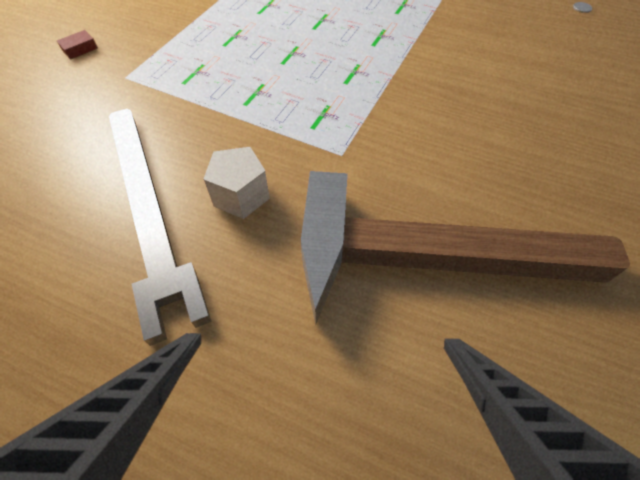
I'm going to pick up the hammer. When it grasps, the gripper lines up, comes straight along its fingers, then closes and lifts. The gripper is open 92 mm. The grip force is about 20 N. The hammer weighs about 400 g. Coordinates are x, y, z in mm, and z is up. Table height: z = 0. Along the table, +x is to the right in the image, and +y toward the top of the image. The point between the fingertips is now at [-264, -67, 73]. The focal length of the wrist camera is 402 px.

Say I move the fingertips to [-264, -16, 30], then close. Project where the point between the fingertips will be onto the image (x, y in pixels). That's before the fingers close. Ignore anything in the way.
[320, 274]

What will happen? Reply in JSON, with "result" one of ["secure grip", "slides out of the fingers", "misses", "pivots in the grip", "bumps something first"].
{"result": "misses"}
